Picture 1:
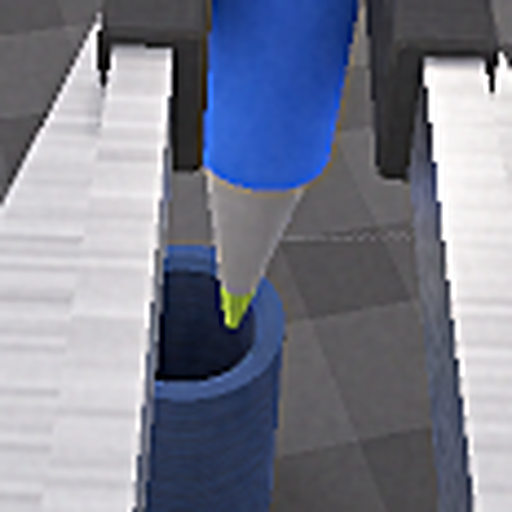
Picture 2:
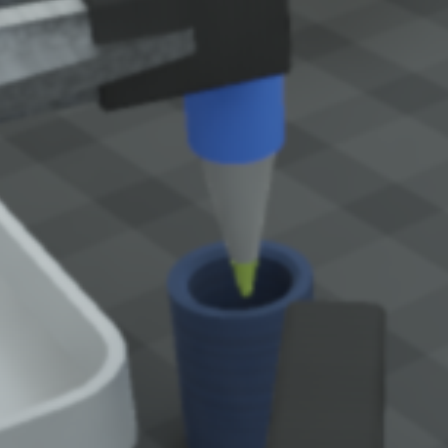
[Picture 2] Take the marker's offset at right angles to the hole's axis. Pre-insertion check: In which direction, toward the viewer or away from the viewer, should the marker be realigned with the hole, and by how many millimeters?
Away from the viewer, 5 mm

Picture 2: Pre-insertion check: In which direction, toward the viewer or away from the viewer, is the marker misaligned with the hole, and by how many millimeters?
Toward the viewer, 5 mm

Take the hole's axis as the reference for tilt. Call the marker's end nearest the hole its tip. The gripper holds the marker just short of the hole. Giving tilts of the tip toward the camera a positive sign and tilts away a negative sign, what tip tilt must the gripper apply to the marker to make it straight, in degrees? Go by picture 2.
+4°

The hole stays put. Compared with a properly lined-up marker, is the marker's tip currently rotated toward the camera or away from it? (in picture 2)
The tip is rotated 4° away from the camera.

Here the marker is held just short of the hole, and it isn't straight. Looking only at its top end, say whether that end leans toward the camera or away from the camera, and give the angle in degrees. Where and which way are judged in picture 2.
Toward the camera, 4°

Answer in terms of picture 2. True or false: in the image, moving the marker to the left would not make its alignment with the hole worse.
True

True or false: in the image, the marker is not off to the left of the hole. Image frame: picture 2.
True

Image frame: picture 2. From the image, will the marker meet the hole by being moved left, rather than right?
Yes
